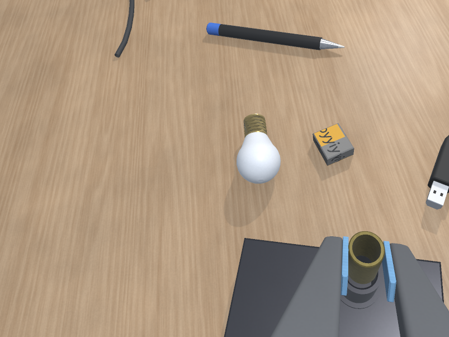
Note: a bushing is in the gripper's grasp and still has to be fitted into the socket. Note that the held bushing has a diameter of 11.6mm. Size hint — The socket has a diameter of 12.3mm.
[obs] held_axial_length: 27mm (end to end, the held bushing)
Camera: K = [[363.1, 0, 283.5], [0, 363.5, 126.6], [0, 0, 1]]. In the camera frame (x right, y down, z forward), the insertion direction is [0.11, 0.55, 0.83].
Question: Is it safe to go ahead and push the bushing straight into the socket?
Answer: Yes. It's lined up and straight, so guide it straight in.

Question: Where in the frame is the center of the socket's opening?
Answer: (360, 271)

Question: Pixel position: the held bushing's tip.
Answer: (361, 267)

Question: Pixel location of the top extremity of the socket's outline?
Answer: (358, 255)

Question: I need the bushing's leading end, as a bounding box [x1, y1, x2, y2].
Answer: [346, 252, 377, 284]

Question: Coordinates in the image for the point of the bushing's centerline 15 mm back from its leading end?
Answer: (364, 257)

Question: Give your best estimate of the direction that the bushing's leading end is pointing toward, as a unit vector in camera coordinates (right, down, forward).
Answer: [0.12, 0.55, 0.82]

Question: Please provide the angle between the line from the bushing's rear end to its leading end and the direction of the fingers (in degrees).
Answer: 49

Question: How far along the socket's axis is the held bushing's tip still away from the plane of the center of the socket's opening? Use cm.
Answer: Unclear when looking along the axis: roughly 0 to 1.1 cm. A side view would settle it.

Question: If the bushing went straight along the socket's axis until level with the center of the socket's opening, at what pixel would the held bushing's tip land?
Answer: (360, 271)
